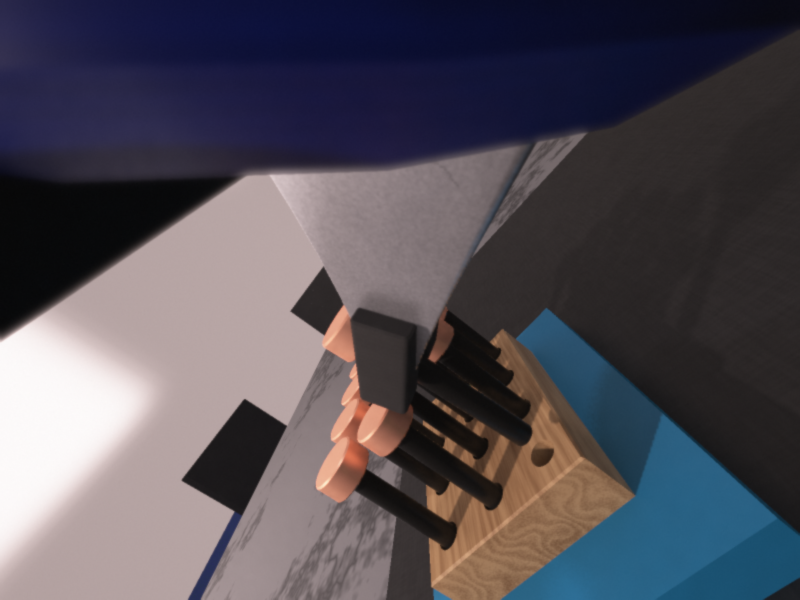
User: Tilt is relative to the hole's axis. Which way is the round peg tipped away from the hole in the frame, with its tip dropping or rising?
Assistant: rising
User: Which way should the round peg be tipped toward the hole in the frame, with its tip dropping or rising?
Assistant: dropping
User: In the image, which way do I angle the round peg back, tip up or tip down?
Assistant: Tip down
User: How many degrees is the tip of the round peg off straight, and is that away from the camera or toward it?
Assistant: 4°, away from the camera
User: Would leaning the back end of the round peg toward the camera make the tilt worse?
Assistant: Yes
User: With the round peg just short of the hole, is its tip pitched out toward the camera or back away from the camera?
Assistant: Back away from the camera
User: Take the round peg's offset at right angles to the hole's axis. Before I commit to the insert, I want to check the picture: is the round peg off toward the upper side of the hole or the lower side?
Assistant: It's off toward the upper side in the picture.
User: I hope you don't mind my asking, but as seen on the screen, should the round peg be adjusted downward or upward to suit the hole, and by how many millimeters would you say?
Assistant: Downward, 0.9 mm
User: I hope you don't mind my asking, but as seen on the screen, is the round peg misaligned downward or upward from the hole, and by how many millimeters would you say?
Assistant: Upward, 0.9 mm
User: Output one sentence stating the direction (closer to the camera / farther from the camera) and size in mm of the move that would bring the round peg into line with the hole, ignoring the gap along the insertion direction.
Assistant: Move it 0.8 mm closer to the camera.
